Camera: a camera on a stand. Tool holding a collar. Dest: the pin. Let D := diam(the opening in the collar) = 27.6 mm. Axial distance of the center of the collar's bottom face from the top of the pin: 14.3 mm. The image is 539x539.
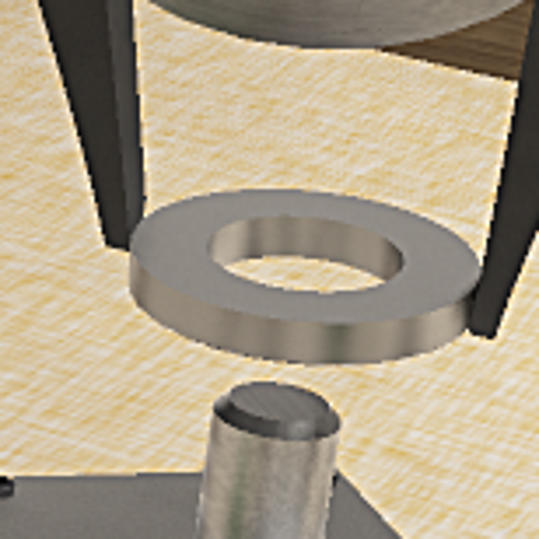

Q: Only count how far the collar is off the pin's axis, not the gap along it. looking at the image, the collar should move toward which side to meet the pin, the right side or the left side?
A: the left side
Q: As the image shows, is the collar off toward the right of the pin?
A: Yes
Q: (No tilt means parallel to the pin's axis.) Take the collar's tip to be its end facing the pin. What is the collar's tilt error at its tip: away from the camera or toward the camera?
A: The tip is off by 3° away from the camera.
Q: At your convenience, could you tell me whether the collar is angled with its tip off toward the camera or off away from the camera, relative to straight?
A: Away
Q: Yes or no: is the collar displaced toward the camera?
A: No
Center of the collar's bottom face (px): [301, 294]
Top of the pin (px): [279, 401]
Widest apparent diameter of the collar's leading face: 348 px
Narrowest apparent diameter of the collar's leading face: 134 px
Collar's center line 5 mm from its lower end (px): [305, 261]
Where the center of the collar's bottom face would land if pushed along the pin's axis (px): [287, 390]
